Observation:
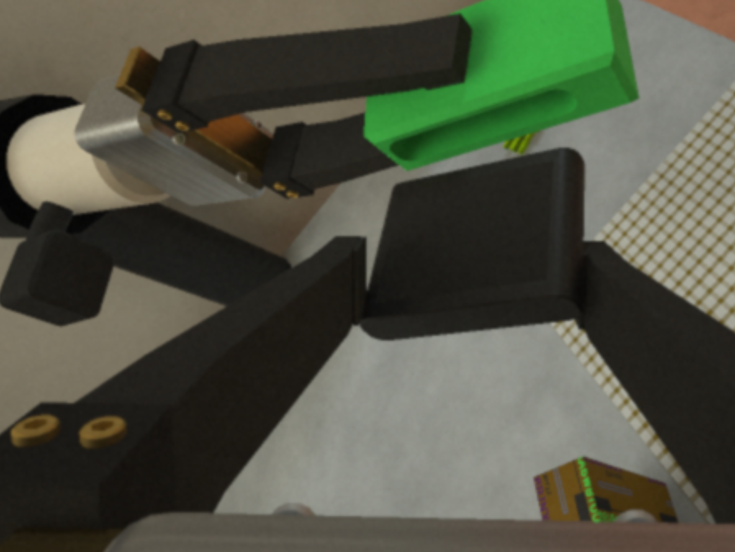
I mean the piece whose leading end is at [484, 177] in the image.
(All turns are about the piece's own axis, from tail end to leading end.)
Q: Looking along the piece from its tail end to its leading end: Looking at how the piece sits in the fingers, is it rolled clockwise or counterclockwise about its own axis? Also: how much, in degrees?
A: Counterclockwise, 26°
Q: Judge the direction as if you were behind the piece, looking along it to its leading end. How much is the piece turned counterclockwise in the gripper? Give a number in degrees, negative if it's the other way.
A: 26
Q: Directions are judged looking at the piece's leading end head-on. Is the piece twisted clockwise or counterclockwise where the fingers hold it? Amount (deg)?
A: Clockwise, 26°
